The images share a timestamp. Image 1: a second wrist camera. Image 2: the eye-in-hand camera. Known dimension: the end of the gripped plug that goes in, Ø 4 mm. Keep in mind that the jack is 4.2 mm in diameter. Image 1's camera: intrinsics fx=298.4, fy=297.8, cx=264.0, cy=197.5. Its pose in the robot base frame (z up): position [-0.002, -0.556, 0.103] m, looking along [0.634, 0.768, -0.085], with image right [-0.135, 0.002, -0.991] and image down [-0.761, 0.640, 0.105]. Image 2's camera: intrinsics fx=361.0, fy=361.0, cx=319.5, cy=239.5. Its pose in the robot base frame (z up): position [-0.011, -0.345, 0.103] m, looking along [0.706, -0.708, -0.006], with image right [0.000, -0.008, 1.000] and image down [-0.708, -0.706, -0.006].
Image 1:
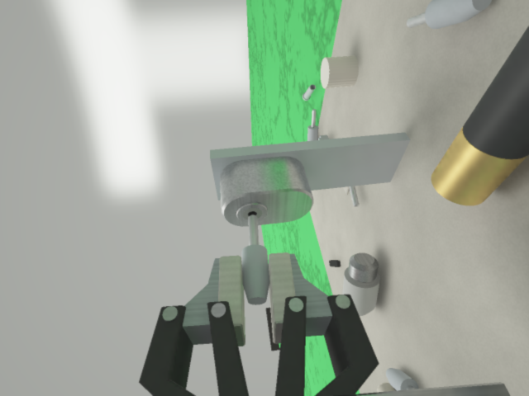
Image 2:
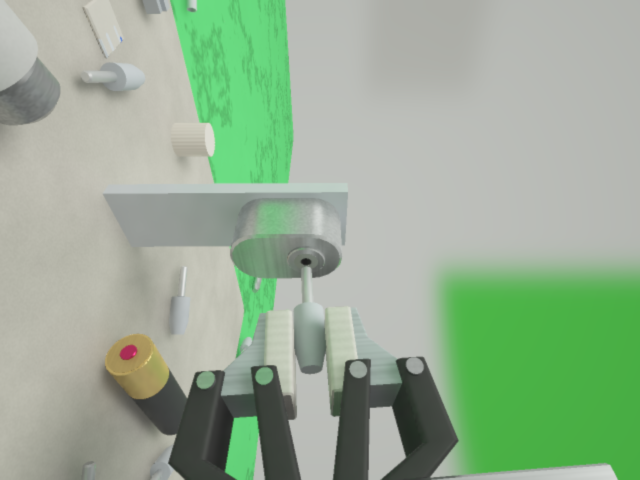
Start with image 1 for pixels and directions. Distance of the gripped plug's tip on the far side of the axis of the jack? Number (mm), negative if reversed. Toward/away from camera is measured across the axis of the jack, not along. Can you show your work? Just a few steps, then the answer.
Image 1: leading end at [252, 216], jack at [252, 214]
Image 2: leading end at [306, 268], jack at [306, 261]
Let g be the gap along the axis, d the offset away from image 1's camera, and s the offset to the right in image 1
s ≈ 0.0 mm
In image 1 it looks 1.3 mm out along the axis: 0.8 g + 0.6 d = 1.3
In image 2 it looks 2.6 mm out along the axis: 0.75 g - 0.66 d + 0.07 s = 2.6
Solving: g = 2.5 mm, d = -1.1 mm
=> -1.1
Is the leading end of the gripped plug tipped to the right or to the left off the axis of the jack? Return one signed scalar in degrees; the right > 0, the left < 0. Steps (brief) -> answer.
Leading end at [252, 216]
30 mm back along its center line: [256, 278]
If it were straight, that would be at [261, 279]
The difference has a component of 5.2 px to the left
At about 2.64 px/mm, that's 5.2 / 2.64 = 2.0 mm
Its rear end leans asin(2.0 / 30) = 4° that way, so its leading end points to the right
=> 4
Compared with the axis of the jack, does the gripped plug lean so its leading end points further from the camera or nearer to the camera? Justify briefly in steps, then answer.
If it were straight, the gripped plug would be seen about 54° from end-on
It's seen about 51° from end-on
Its rear end leans 54 - 51 = 3° nearer to the camera, so its leading end points further from the camera
=> Further
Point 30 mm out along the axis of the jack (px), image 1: [260, 275]
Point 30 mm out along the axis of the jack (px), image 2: [303, 332]
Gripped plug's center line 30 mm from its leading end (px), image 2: [310, 343]
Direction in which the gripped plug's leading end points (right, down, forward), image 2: [-0.07, -0.74, 0.67]
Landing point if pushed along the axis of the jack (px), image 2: [306, 263]
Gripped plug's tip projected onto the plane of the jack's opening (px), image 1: [252, 212]
